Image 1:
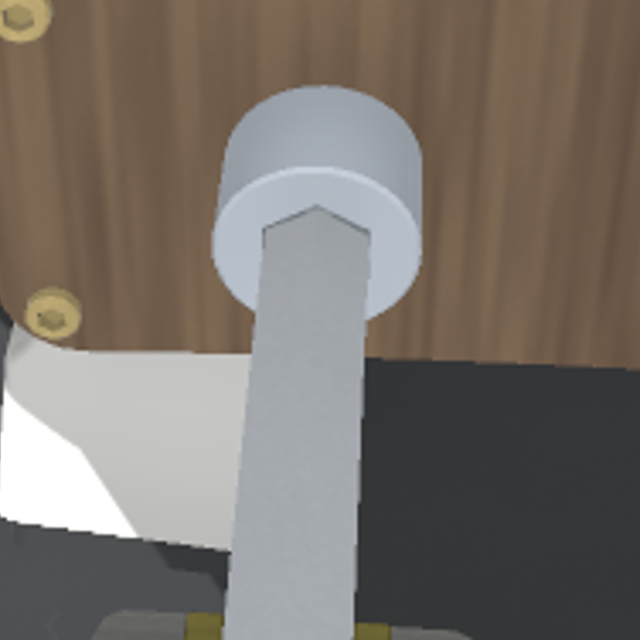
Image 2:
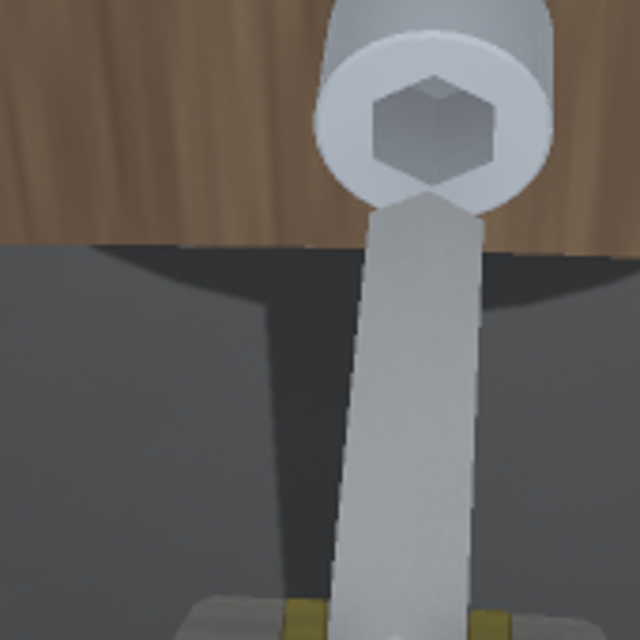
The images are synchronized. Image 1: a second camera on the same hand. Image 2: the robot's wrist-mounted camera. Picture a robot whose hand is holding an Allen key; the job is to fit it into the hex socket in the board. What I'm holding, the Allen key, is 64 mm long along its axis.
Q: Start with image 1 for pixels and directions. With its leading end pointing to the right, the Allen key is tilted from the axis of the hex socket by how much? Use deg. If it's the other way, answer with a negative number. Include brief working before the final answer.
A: Leading end at (315, 252)
30 mm back along its center line: (295, 527)
If it were straight, that would be at (295, 527)
The difference has a component of 0.0 px to the left
At about 14.7 px/mm, that's 0.0 / 14.7 = 0.0 mm
Its tail end leans asin(0.0 / 30) = 0° that way
So: 0
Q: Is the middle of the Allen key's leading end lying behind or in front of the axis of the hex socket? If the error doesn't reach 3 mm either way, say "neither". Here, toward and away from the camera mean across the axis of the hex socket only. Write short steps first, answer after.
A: Image 1: leading end at (315, 252), hex socket at (316, 253)
Image 2: leading end at (425, 236), hex socket at (432, 131)
Let g be the gap along the axis, d the offset away from image 1's camera, and s the offset to the right in image 1
s ≈ -0.1 mm
In image 1 it looks -0.1 mm out along the axis: 0.62 g + 0.78 d = -0.1
In image 2 it looks 7.7 mm out along the axis: 0.6 g - 0.8 d = 7.7
Solving: g = 6.1 mm, d = -5.0 mm
So: In front
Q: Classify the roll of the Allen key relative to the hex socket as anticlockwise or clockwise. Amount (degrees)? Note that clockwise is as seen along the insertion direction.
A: Clockwise, 3 degrees
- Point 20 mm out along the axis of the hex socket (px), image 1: (304, 416)
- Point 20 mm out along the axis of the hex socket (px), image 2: (418, 310)
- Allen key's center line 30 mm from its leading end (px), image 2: (403, 540)
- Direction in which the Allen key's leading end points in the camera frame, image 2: [-0.01, -0.80, 0.60]
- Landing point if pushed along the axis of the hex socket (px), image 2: (429, 184)
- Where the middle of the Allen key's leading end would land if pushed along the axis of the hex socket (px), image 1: (319, 206)
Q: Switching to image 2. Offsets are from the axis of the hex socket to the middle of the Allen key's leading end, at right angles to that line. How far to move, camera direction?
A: 5.0 mm toward the camera.
